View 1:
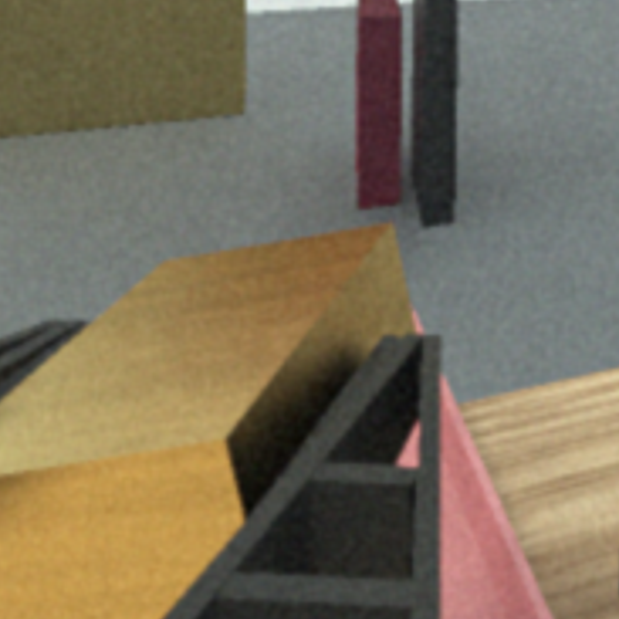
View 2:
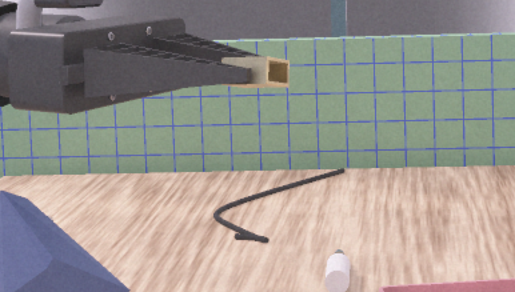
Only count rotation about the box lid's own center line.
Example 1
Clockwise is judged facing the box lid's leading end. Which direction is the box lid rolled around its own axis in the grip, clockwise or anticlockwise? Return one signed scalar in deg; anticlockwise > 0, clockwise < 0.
-12
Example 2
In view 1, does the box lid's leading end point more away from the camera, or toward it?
away
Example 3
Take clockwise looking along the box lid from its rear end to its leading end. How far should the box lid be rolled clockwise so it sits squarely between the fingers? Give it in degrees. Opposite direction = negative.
12
